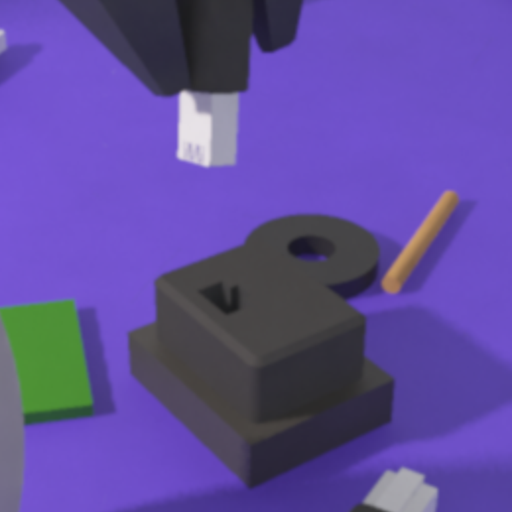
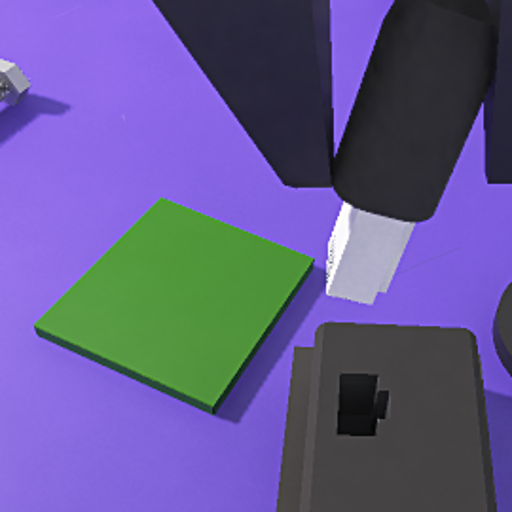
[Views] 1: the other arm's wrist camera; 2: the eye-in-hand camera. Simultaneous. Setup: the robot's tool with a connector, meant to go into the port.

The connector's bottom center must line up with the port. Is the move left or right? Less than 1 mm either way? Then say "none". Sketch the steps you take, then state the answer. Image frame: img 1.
Bottom at (206, 161), port at (224, 298)
Gap along the axis ≈ 36.2 mm
Pushed straight in, it lands at (209, 304)
Its miss has a component of 14.8 px left
Scale that way ≈ 4.4 px/mm
Offset = 14.8 / 4.4 = 3.4 mm
So: right
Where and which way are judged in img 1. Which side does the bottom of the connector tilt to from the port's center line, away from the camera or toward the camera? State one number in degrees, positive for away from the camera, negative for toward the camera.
-19
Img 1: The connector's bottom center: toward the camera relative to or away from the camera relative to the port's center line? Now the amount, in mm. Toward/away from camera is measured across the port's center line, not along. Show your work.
Img 1: bottom at (206, 161), port at (224, 298)
Img 2: bottom at (348, 275), port at (358, 403)
Let g be the gap along the axis, d the offset away from img 1's camera, and s the offset to the right in img 1
s ≈ -3.4 mm
In img 1 it looks 28.7 mm out along the axis: 0.83 g + 0.56 d = 28.7
In img 2 it looks -4.1 mm across the axis (right is positive): 0.46 d + 0.89 s = -4.1
Solving: g = 36.2 mm, d = -2.3 mm
So: toward, 2.3 mm
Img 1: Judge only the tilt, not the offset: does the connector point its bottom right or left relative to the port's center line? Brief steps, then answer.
Bottom at (206, 161)
30 mm back along its center line: (212, 15)
If it were straight, that would be at (203, 26)
The difference has a component of 8.9 px right
At about 4.99 px/mm, that's 8.9 / 4.99 = 1.8 mm
Its top leans asin(1.8 / 30) = 3° that way, so its bottom points left
So: left
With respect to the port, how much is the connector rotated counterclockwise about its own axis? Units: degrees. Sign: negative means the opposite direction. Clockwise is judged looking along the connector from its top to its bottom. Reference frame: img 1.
0
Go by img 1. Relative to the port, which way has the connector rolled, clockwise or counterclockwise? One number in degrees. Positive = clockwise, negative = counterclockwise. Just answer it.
0
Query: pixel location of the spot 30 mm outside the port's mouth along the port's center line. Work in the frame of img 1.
(222, 181)
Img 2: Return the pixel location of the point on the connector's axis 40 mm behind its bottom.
(446, 24)
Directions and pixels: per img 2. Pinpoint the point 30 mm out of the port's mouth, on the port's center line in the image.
(373, 301)
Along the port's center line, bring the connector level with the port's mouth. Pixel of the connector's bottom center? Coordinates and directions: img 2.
(335, 403)
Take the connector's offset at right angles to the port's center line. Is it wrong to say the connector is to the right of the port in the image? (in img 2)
Yes
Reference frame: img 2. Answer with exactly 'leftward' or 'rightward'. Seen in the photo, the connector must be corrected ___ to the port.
rightward
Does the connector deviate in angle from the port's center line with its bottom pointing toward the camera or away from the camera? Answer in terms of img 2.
toward
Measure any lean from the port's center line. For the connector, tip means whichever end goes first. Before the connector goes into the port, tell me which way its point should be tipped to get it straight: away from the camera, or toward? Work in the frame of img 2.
Away
